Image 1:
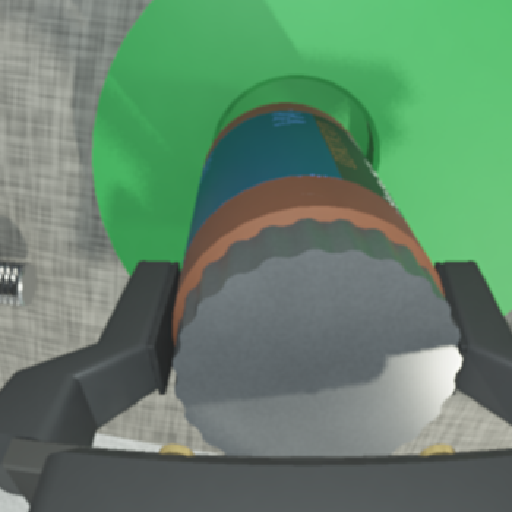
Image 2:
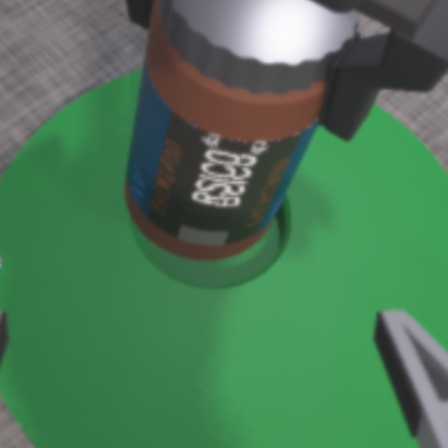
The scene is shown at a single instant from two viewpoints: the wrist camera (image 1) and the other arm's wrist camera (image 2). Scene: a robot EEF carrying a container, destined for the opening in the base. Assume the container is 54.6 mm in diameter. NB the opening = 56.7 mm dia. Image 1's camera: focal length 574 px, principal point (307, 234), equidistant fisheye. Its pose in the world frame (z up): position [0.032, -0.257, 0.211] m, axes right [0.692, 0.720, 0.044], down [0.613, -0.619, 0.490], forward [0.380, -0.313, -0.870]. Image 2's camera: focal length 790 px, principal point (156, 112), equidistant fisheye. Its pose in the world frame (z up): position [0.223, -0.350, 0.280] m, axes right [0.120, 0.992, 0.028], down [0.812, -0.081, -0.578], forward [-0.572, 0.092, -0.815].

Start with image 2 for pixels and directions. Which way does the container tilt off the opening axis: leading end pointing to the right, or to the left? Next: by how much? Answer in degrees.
Left, 5°
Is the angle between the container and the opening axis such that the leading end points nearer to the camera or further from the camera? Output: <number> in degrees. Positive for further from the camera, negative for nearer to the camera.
-2
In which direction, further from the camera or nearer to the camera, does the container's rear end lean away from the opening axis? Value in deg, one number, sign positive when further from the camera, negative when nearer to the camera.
2
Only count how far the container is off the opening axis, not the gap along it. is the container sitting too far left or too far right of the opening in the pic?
too far left
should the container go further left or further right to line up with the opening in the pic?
further right
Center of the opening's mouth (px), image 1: (296, 157)
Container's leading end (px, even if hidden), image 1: (283, 180)
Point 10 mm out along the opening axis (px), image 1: (296, 168)
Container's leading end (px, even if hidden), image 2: (199, 194)
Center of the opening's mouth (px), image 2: (211, 213)
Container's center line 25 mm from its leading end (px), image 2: (211, 156)
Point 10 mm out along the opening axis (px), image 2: (213, 200)
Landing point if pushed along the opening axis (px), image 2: (196, 212)
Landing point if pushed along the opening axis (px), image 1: (283, 165)
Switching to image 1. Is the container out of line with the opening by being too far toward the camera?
No
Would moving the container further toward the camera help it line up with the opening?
Yes
